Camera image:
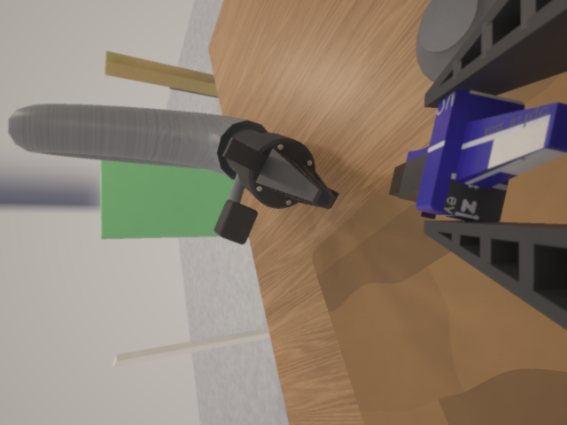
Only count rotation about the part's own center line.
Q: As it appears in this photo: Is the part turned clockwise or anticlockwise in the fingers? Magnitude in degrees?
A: 12 degrees clockwise
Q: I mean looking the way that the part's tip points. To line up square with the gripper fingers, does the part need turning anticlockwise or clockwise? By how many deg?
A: 12 degrees anticlockwise
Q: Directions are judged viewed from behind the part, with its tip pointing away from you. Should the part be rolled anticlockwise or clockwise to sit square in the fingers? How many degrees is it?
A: 12 degrees anticlockwise
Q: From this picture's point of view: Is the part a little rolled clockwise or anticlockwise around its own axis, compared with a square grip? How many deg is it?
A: 12 degrees clockwise
